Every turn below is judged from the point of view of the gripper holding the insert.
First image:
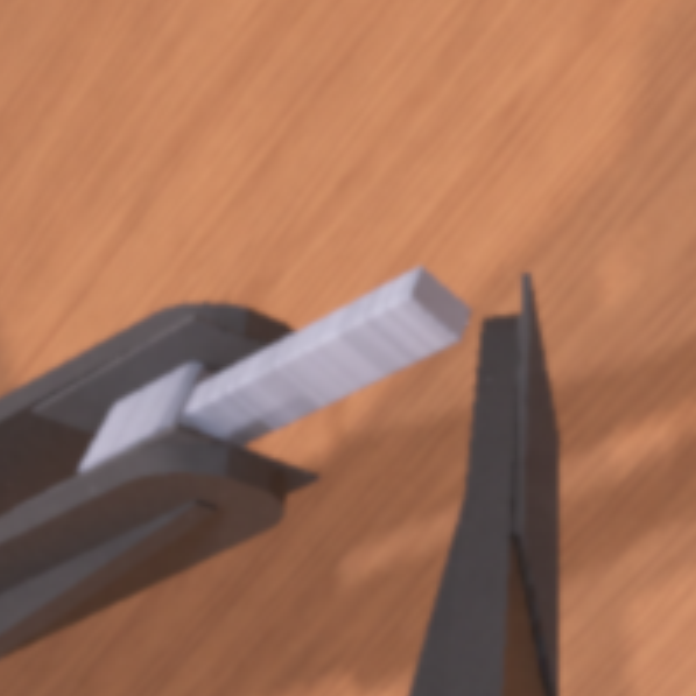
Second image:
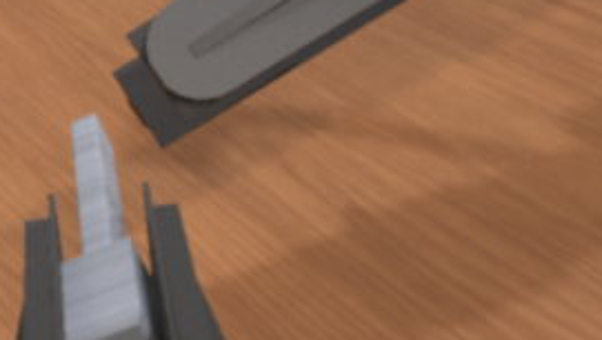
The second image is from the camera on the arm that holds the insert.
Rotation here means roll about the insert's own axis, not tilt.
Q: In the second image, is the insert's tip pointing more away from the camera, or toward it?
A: Away
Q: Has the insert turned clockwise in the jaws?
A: No
